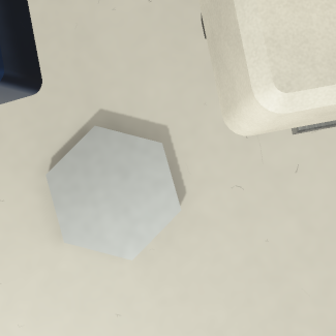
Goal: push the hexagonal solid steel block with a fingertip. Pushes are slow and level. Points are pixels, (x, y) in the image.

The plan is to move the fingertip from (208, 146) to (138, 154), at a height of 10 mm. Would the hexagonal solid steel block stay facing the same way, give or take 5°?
No
